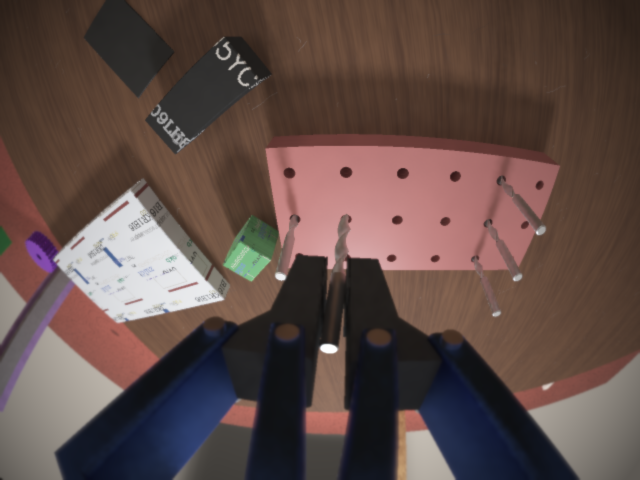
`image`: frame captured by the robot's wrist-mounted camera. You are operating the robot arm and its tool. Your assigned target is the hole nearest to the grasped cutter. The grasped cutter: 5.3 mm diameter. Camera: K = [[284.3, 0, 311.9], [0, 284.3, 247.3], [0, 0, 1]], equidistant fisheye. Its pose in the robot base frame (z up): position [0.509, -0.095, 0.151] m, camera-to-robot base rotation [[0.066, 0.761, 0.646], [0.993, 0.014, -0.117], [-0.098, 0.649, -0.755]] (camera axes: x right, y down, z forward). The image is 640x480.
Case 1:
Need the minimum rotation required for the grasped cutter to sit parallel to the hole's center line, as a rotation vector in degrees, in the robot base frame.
[-3, 0, 0]
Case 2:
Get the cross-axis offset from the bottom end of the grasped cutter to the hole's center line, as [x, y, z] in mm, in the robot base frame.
[-5.7, 0.3, 0.0]
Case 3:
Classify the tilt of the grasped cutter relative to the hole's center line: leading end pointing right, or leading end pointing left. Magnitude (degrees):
3° right
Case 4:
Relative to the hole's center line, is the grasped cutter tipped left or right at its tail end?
Left
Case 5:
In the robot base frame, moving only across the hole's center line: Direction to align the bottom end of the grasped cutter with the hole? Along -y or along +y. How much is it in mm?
0.3 mm +y
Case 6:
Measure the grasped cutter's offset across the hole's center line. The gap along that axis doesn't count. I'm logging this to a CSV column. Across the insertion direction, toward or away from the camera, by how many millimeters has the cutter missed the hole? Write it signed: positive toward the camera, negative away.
-5.7
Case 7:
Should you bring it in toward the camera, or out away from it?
In toward the camera
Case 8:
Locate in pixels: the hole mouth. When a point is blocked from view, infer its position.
[346, 172]
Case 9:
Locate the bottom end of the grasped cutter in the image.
[345, 218]
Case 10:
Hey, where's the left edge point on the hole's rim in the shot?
[339, 172]
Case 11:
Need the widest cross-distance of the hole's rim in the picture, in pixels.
13
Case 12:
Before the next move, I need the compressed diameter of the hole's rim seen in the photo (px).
11
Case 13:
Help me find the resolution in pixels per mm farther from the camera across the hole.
1.8
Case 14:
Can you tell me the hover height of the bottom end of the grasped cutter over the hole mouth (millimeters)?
33.5
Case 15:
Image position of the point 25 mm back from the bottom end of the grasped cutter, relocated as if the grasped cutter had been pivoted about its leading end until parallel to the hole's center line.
[344, 259]
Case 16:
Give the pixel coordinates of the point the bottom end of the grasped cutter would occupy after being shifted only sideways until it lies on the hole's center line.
[346, 207]
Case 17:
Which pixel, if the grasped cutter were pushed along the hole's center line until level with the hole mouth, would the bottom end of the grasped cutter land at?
[345, 182]
